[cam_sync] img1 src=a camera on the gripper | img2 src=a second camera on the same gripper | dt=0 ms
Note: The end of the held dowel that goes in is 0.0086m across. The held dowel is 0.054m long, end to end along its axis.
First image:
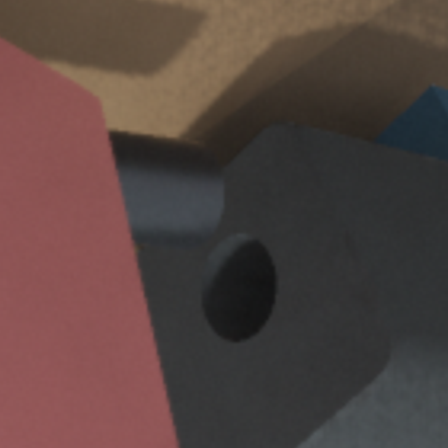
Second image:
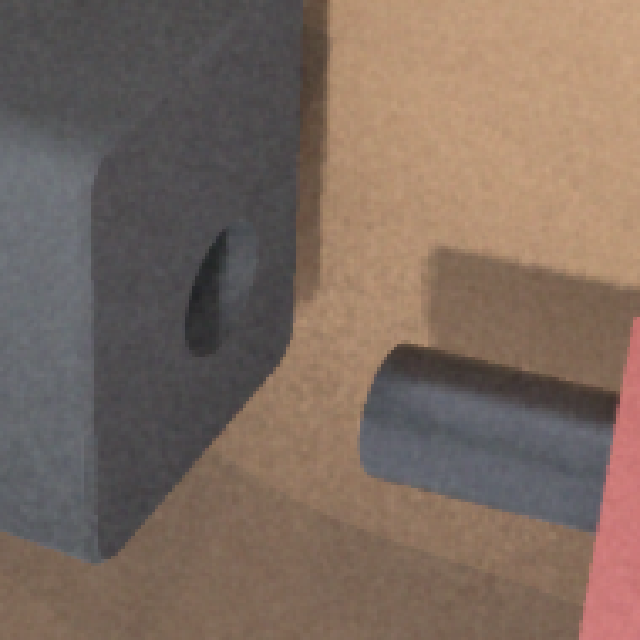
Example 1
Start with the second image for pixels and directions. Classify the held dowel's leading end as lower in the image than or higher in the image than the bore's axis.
lower

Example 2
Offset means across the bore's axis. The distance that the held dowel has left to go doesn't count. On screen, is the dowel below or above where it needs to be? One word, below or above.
below

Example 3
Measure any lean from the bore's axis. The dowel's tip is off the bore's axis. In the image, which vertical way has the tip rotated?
Down

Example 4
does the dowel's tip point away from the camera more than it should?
yes

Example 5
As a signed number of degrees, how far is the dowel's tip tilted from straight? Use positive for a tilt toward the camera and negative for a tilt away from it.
-4°

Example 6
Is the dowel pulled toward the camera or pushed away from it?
pushed
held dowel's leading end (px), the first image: [189, 194]
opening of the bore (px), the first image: [238, 287]
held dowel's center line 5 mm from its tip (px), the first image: [140, 189]
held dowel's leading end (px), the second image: [391, 409]
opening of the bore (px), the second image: [222, 288]
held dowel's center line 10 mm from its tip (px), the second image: [536, 445]
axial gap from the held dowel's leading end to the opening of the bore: 10.8 mm
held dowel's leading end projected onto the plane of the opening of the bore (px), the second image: [239, 359]
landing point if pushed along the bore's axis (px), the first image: [281, 214]
